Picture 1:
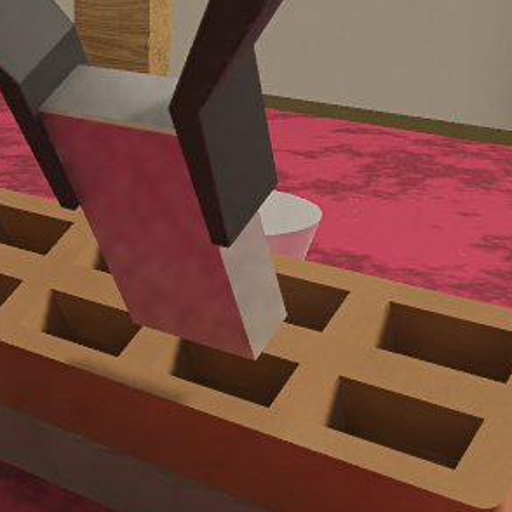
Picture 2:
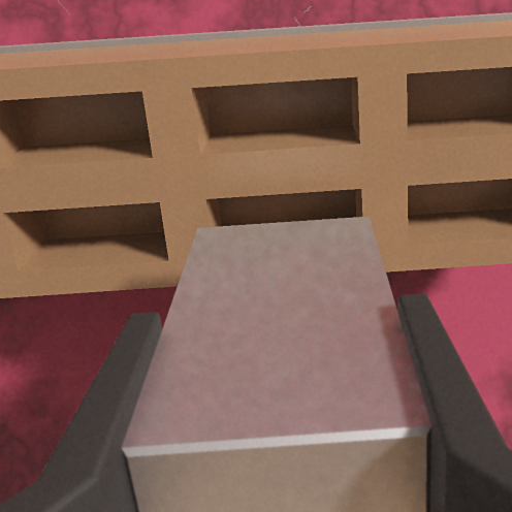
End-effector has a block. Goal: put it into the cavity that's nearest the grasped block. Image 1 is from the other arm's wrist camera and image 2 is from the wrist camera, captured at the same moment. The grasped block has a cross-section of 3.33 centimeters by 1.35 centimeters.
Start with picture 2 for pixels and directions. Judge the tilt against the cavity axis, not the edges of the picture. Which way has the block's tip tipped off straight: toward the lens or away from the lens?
Toward the lens, by 1.6°.

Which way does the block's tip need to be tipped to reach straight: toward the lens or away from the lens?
Away from the lens, by 1.6°.

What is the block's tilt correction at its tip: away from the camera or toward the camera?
The tip needs 1.6° away from the camera.
